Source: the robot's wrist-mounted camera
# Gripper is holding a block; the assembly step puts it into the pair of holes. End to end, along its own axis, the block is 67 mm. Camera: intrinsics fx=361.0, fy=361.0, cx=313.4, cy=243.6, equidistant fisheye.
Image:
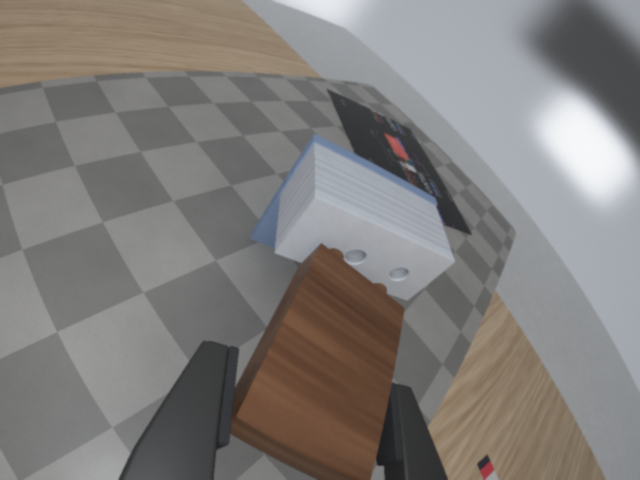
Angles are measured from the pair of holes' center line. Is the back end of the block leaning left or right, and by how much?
Left, 15°
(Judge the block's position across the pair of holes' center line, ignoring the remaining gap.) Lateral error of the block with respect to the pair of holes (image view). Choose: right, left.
Left
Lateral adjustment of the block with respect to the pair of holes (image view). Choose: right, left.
Right
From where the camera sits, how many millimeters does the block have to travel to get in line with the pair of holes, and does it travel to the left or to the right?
7.4 mm, to the right
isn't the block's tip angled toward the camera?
no
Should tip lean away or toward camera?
toward
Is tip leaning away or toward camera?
away
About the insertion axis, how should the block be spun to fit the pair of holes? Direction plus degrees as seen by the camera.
CCW 4°
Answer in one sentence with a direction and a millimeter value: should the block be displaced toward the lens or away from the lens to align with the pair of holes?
It should be displaced 4.4 mm away from the lens.
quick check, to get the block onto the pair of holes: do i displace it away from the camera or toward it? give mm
away from the camera, 4.4 mm
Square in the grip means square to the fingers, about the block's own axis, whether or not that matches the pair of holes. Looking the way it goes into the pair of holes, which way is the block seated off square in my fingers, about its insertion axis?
Clockwise
